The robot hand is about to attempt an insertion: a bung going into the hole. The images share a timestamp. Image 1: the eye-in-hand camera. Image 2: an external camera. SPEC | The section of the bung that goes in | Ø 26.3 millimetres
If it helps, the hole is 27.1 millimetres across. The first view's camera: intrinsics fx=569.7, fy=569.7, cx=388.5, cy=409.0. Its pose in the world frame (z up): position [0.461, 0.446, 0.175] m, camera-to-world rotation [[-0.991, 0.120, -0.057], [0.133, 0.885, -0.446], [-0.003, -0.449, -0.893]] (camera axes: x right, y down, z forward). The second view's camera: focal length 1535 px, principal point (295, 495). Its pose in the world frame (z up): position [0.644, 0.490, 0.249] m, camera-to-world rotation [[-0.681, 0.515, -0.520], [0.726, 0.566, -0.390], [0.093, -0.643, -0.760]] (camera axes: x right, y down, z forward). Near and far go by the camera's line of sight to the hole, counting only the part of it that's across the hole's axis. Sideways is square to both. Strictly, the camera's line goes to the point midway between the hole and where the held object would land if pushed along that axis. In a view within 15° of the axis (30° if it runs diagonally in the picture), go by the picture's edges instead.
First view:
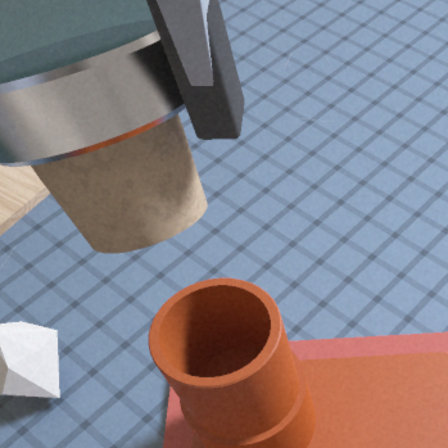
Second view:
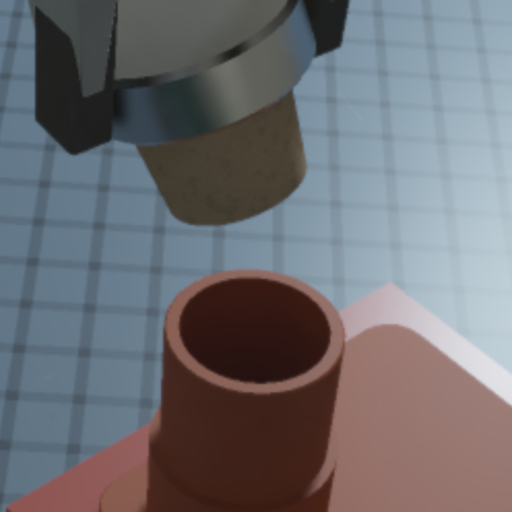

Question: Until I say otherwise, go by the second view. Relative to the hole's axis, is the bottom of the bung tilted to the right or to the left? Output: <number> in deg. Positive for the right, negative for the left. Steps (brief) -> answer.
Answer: Bottom at (237, 183)
20 mm back along its center line: (198, 72)
If it were straight, that would be at (245, 78)
The difference has a component of 48.0 px to the left
At about 6.61 px/mm, that's 48.0 / 6.61 = 7.3 mm
Its tail end leans asin(7.3 / 20) = 21° that way, so its bottom points to the right
Answer: 21
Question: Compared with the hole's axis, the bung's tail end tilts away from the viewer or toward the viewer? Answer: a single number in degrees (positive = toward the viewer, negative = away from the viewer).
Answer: -7
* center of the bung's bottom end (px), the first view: (149, 222)
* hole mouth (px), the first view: (215, 329)
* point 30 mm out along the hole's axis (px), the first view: (172, 241)
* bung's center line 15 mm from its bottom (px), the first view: (108, 143)
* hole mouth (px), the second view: (255, 328)
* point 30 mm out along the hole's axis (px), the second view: (268, 194)
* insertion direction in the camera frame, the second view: [-0.09, 0.64, 0.76]
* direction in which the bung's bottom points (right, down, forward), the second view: [0.27, 0.72, 0.64]
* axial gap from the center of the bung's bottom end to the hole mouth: 32.1 mm
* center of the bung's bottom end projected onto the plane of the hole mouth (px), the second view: (225, 328)
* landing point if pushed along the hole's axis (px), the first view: (198, 319)
